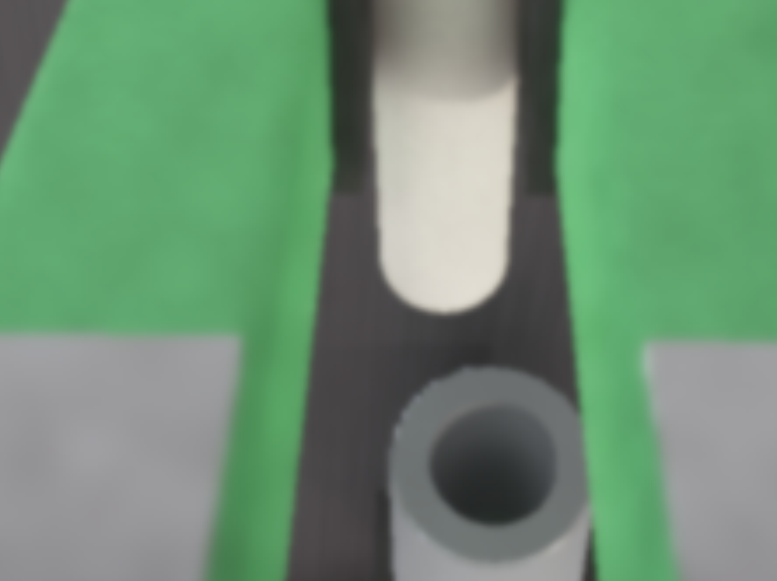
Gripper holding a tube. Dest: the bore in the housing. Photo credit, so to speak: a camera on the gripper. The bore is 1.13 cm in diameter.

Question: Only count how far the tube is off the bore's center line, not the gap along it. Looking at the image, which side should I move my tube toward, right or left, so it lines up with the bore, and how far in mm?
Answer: Right, 4.5 mm
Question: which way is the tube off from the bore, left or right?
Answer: left
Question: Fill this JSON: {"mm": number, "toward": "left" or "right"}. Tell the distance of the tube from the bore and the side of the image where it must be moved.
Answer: {"mm": 4.5, "toward": "right"}
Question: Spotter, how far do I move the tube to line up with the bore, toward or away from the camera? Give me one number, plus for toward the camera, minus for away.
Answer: +2.7 mm
